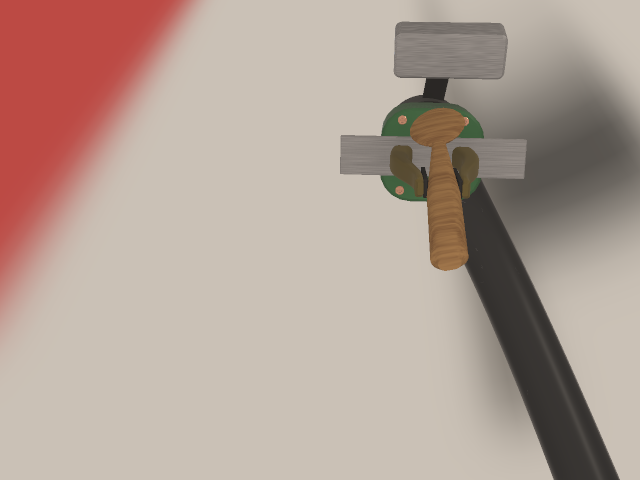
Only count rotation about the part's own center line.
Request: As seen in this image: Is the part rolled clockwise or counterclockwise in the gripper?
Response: Counterclockwise
